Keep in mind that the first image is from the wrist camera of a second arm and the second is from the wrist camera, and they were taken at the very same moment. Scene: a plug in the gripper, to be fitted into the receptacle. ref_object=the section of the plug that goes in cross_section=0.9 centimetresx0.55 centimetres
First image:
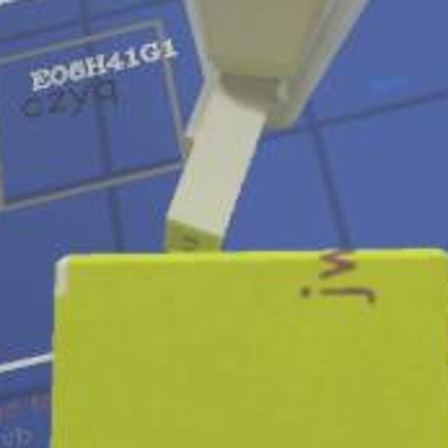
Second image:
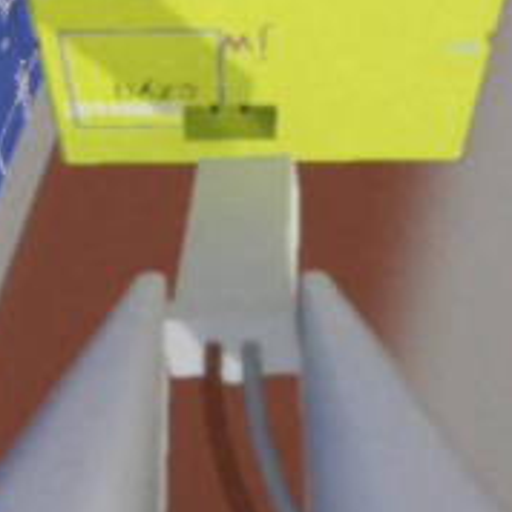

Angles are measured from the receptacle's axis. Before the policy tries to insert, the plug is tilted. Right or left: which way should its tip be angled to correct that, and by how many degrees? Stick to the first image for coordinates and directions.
Right, 19 degrees
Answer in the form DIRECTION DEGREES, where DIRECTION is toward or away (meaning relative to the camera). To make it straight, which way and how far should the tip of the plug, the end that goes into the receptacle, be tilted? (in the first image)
away 4
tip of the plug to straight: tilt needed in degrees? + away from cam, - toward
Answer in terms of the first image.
+4°
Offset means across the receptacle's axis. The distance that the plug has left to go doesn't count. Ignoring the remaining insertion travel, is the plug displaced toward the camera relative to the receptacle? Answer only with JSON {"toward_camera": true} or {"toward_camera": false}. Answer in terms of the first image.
{"toward_camera": true}
